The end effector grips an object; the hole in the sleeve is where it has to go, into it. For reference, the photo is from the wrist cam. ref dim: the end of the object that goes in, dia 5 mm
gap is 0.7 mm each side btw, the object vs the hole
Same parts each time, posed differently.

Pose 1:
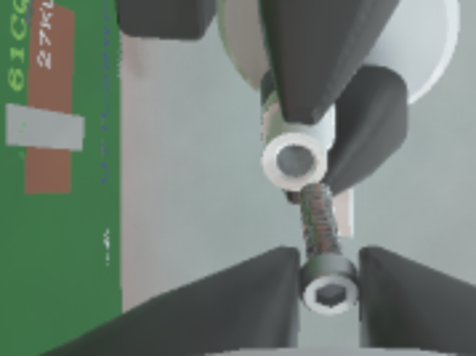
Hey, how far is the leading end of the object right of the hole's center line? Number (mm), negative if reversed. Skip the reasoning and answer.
3
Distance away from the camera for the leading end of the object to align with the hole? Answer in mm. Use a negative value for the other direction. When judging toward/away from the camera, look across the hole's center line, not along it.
2

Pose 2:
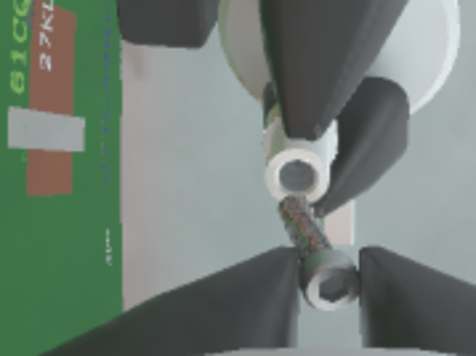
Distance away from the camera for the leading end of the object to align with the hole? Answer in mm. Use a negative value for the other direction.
4

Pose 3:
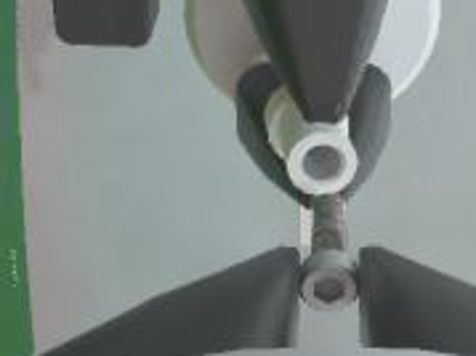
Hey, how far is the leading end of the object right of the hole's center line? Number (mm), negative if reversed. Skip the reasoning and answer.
-1
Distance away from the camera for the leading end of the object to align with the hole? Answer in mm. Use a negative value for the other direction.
-4

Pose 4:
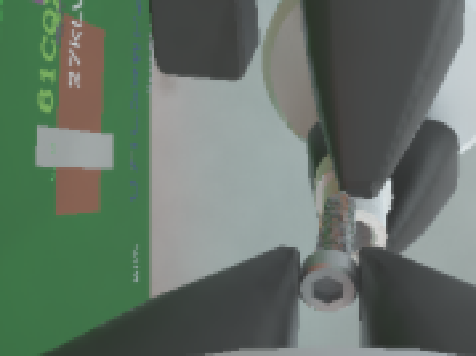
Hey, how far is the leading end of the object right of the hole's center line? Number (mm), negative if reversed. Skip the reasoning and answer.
-2
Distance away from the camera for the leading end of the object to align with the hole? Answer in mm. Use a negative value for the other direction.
11

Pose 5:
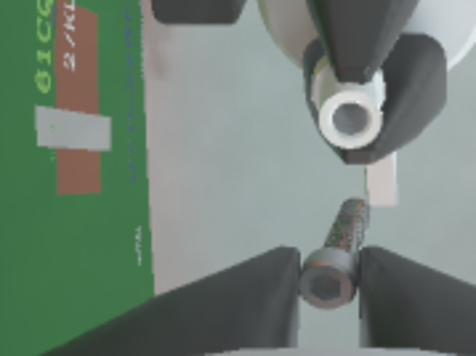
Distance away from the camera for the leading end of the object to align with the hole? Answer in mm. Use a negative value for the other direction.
-6

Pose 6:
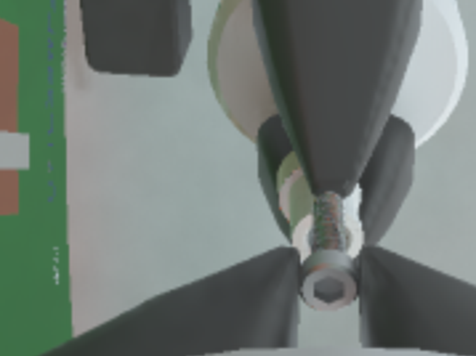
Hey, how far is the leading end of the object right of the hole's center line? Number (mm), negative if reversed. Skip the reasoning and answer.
1
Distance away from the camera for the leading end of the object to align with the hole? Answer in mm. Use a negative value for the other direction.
7

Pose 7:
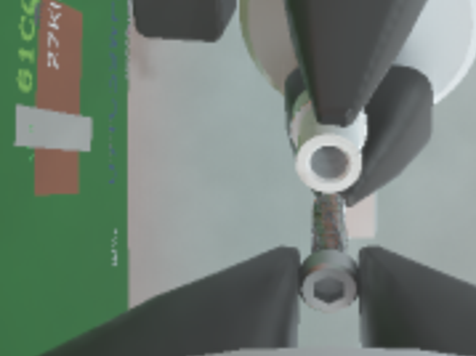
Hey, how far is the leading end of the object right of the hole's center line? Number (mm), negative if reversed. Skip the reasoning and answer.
0
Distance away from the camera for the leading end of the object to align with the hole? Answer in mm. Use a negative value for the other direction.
0

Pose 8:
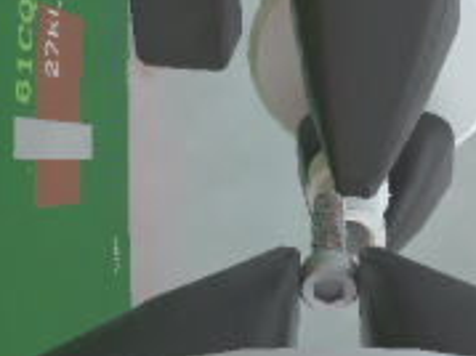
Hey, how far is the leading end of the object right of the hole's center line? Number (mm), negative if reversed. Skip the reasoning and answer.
-3
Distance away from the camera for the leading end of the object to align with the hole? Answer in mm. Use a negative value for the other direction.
8
